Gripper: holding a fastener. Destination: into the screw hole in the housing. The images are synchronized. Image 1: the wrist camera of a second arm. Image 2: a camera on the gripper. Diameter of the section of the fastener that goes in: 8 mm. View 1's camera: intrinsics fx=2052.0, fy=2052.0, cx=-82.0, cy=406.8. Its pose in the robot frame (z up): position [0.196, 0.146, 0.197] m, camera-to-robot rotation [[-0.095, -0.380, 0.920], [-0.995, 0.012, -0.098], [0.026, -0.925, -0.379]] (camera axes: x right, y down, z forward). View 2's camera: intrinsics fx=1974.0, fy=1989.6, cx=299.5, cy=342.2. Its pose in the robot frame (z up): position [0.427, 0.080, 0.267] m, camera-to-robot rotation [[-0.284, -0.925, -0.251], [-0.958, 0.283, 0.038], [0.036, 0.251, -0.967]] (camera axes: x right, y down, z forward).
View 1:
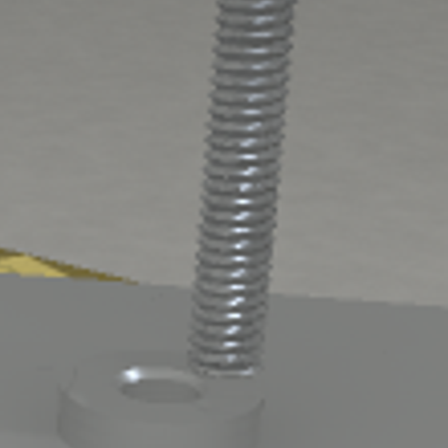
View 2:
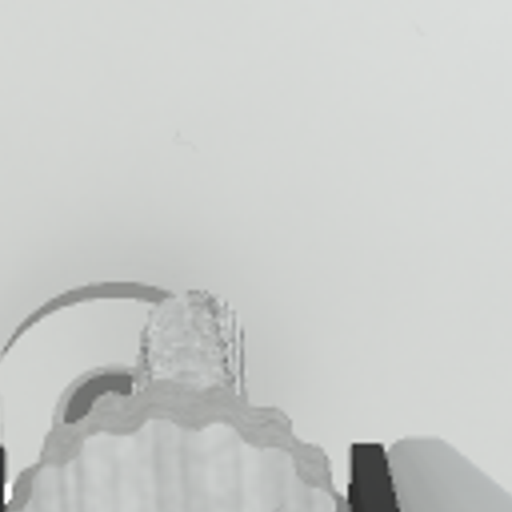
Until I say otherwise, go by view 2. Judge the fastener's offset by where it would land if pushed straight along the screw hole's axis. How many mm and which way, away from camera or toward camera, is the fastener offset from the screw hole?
7.8 mm toward the camera.
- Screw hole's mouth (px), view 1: (160, 385)
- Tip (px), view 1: (224, 365)
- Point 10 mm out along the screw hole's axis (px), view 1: (168, 292)
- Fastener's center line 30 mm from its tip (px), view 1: (249, 81)
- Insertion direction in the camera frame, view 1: [-0.03, 0.92, 0.38]
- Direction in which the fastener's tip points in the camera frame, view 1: [-0.03, 0.92, 0.38]
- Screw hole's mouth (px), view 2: (116, 427)
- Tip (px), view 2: (192, 339)
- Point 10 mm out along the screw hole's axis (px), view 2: (108, 467)
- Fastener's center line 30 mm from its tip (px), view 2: (184, 460)
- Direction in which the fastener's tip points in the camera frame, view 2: [-0.04, -0.25, 0.97]
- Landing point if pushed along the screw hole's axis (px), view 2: (192, 338)
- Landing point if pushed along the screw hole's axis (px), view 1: (224, 367)
